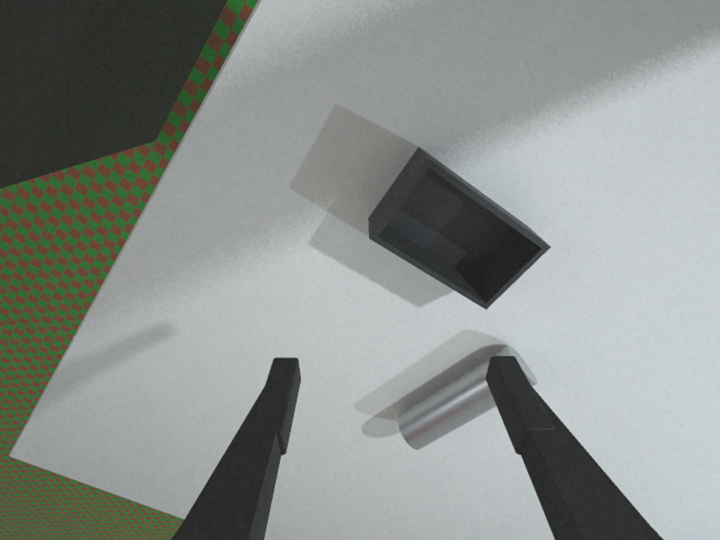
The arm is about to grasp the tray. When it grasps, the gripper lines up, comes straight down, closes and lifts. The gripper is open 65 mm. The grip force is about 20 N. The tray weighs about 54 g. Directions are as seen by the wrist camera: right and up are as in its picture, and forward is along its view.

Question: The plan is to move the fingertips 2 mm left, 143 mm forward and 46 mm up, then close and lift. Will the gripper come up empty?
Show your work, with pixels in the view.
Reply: Open fingertips: (330, 255) and (415, 254)
Their height above the table: 4 mm
Way in: a finger hits the tray at (429, 268).
Answer: Yes
